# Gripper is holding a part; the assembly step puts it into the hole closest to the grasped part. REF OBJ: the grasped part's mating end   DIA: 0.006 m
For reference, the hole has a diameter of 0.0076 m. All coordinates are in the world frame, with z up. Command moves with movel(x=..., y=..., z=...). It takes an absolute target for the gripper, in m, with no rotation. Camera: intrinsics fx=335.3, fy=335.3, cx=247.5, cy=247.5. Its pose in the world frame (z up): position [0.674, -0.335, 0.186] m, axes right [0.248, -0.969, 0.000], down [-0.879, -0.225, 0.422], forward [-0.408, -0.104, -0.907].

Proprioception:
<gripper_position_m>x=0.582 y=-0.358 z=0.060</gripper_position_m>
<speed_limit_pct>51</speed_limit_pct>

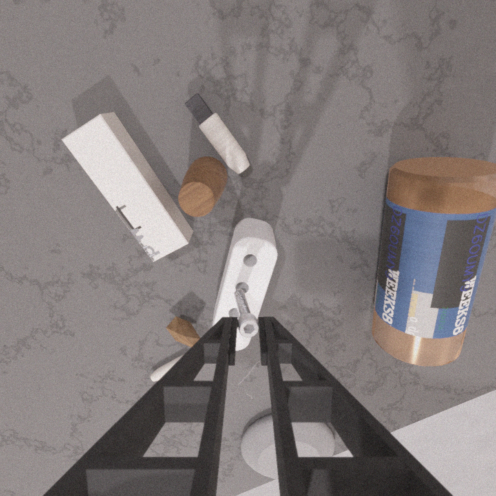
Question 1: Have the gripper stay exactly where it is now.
movel(x=0.582, y=-0.358, z=0.060)
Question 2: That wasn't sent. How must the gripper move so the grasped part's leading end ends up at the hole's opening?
movel(x=0.584, y=-0.359, z=0.057)
